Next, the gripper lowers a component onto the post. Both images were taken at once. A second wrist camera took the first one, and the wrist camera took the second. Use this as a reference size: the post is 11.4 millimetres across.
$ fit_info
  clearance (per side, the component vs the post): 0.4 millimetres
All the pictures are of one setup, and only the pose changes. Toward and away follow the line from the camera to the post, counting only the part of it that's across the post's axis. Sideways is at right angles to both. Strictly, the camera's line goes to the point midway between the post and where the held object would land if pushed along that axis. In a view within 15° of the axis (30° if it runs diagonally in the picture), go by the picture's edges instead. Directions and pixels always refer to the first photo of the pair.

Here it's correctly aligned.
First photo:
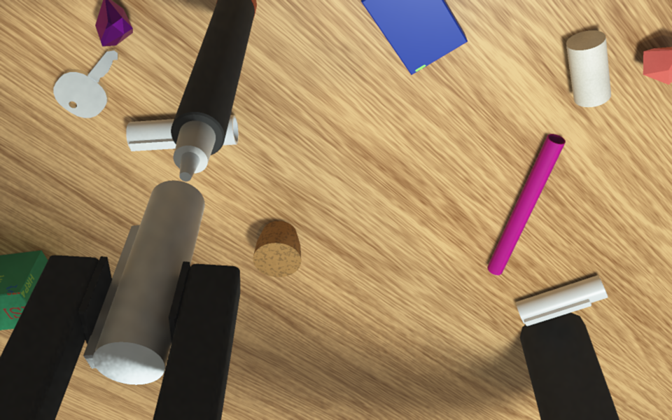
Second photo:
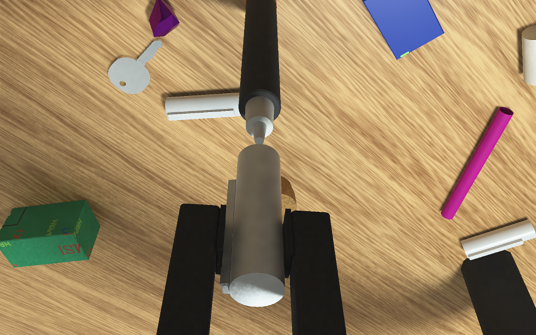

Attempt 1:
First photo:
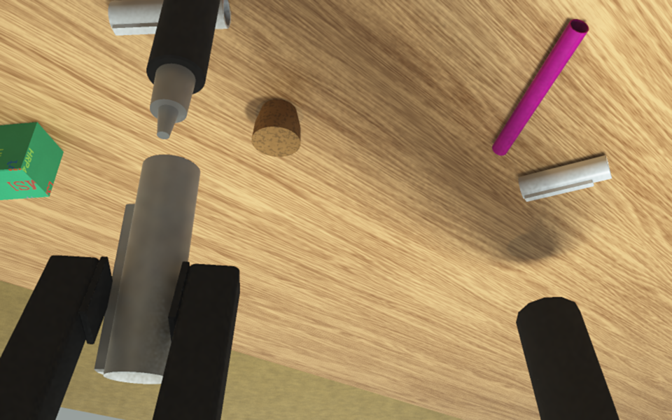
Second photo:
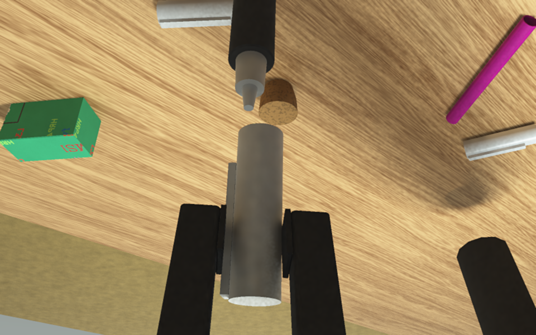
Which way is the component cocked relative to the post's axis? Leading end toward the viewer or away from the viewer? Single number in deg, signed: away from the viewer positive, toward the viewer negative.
-6
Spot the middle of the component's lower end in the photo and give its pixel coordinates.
(171,168)
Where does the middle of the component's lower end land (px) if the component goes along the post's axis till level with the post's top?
(178,133)

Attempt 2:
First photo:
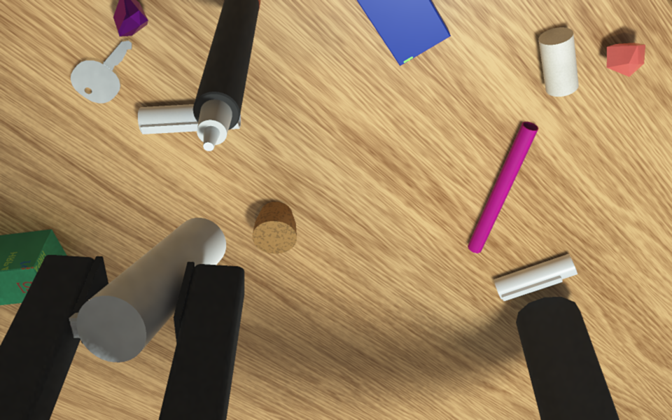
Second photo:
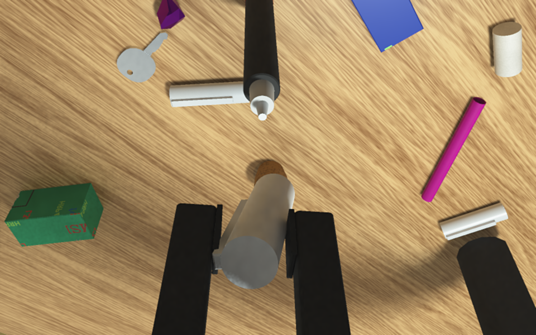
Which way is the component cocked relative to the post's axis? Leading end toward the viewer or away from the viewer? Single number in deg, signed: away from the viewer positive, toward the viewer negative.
21
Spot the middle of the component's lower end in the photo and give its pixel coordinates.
(201,242)
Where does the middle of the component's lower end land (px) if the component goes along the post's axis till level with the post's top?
(219,153)

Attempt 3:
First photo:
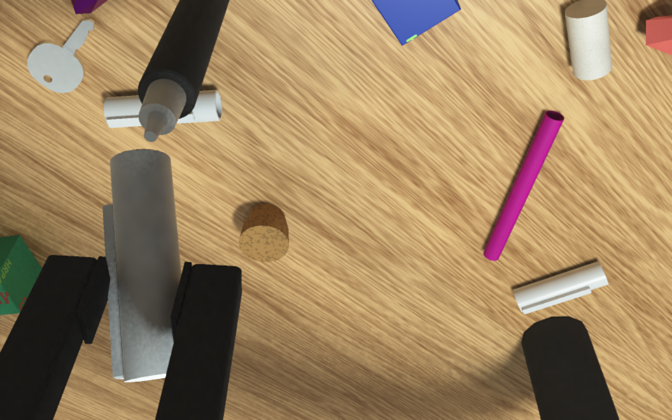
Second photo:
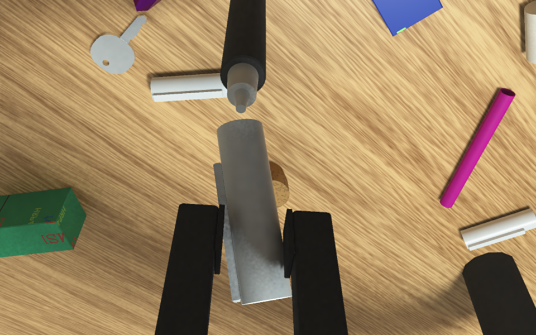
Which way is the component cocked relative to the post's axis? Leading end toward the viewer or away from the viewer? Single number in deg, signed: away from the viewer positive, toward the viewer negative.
-26
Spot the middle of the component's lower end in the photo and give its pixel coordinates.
(140,160)
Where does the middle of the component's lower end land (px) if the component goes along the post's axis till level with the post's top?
(150,136)
